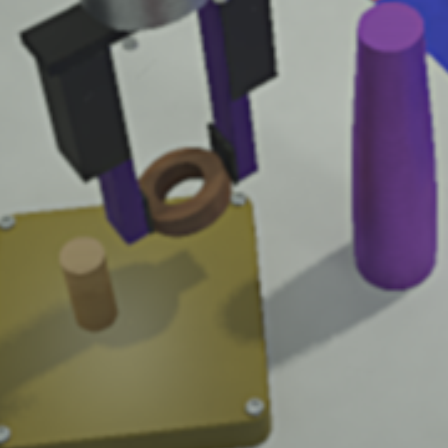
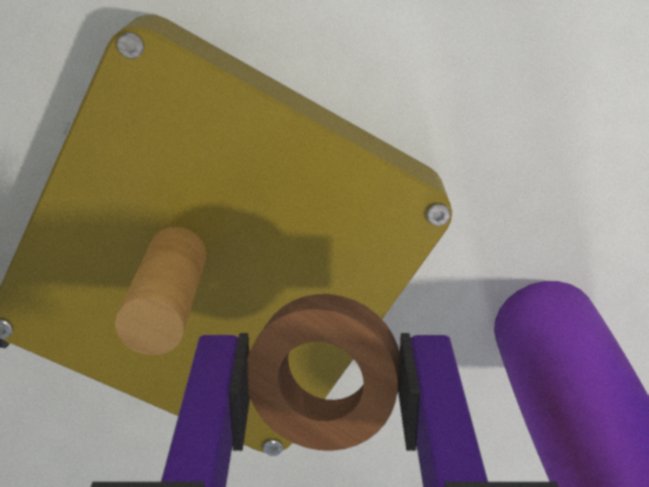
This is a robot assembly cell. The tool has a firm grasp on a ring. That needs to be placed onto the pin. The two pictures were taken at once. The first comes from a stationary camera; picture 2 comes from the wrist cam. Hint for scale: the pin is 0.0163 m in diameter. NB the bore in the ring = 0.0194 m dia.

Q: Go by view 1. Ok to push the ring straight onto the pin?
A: No. Tilt the ring's back end 13° right and 6° toward the camera, pivoting on its leading end. Move the ring 42 mm left and 10 mm toward the camera. Then guide it straight on.
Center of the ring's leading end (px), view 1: (188, 200)
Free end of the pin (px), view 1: (81, 255)
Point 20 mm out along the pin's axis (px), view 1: (73, 222)
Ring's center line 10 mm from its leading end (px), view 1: (179, 183)
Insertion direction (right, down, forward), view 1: [0.01, 0.65, 0.76]
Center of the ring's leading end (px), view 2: (328, 362)
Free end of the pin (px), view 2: (149, 327)
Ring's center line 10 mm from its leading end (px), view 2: (320, 381)
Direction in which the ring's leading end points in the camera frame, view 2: [0.18, -0.27, 0.95]
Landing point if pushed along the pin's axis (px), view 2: (328, 349)
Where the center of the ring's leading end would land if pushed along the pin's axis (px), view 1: (190, 209)
